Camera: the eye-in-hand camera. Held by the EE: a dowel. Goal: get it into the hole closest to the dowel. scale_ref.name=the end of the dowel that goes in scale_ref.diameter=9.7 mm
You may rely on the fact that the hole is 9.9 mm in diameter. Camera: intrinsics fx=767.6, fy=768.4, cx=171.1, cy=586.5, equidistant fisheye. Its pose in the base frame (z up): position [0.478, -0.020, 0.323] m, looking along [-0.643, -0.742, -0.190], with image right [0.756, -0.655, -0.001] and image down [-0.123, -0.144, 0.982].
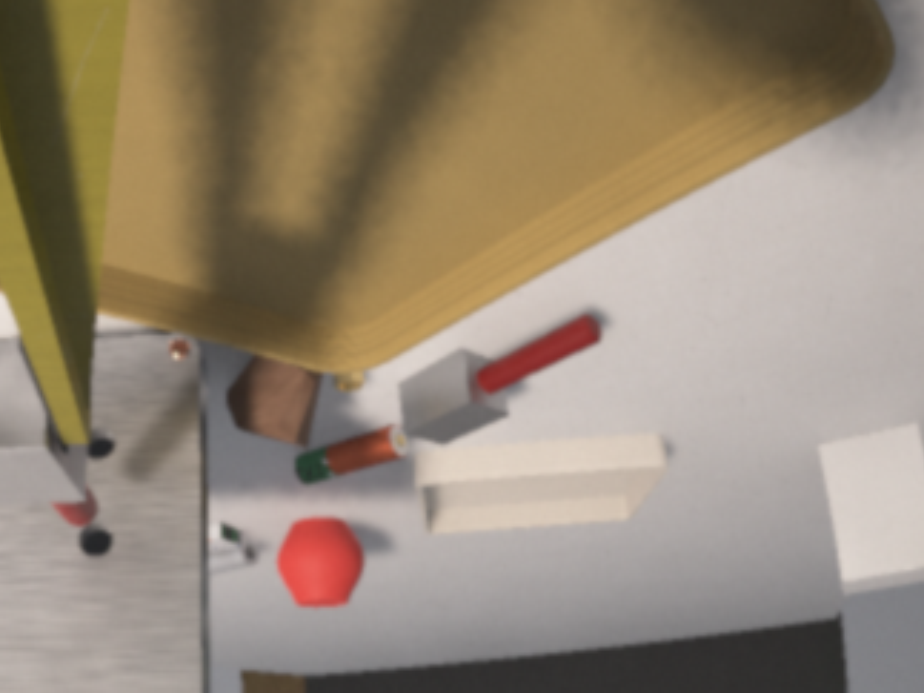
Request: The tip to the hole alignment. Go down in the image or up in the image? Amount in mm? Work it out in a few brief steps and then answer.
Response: Tip at [80, 509], hole at [95, 539]
Gap along the axis ≈ 15.3 mm
Pushed straight in, it lands at [90, 525]
Its miss has a component of 14.8 px up in the image
Scale that way ≈ 3.5 px/mm
Offset = 14.8 / 3.5 = 4.2 mm
So: Down, 4.2 mm
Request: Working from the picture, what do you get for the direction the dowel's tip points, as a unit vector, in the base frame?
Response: [-0.60, -0.80, -0.05]
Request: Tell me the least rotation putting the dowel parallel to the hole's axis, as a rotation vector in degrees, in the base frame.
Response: [-2, 2, 0]
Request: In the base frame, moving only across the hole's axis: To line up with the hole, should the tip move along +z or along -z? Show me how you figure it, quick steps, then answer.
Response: Move right ≈ 1.5 mm, along [0.80, -0.60, 0.00]
Move down in the image ≈ 4.2 mm, along [0.00, 0.00, 1.00]
z: 1.5 × 0.0 + 4.2 × 1.0 = 4.2 mm
So: +z
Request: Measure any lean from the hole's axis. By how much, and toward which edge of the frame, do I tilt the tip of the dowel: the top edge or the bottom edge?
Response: 3° toward the bottom edge
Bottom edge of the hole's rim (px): [95, 557]
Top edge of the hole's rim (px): [96, 522]
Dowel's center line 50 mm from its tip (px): [33, 449]
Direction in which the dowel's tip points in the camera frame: [0.07, 0.14, 0.99]
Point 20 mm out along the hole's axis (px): [82, 519]
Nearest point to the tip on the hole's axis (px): [86, 524]
